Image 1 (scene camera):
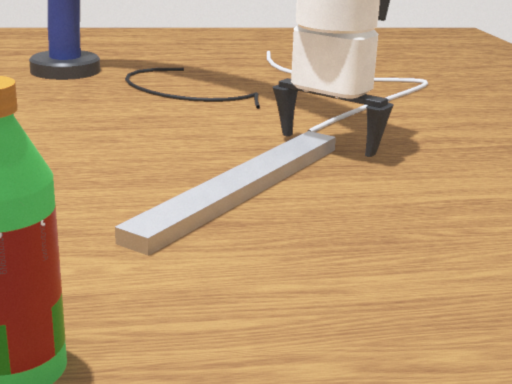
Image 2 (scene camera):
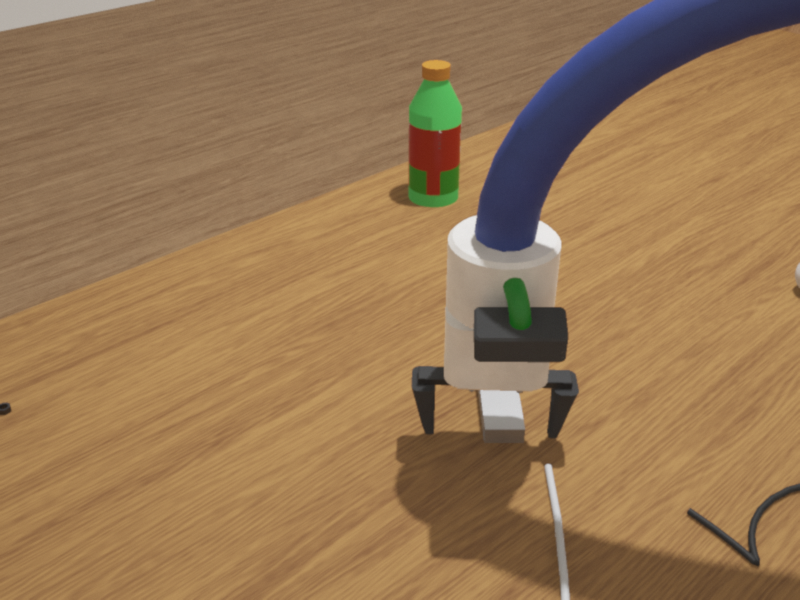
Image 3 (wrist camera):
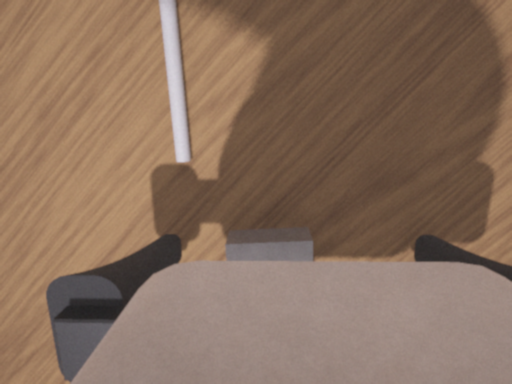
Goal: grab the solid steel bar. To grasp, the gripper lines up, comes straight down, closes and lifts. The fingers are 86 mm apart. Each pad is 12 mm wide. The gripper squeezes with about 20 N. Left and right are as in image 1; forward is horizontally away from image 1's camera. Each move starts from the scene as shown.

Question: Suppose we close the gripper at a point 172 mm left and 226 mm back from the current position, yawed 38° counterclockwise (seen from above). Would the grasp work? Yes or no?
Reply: No

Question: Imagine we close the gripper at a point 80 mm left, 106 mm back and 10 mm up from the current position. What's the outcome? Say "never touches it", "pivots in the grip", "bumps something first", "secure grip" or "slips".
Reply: never touches it

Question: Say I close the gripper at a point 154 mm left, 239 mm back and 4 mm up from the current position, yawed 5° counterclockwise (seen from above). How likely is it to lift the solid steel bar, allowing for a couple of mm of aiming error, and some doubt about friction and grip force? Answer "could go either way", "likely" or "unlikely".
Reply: unlikely

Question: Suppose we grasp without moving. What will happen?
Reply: It swings in the fingers, since they grip too far from its center of mass.

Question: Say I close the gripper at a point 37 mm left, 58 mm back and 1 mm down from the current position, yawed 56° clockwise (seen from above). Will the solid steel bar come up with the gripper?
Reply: No.

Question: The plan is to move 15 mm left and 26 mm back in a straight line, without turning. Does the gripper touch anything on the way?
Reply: No
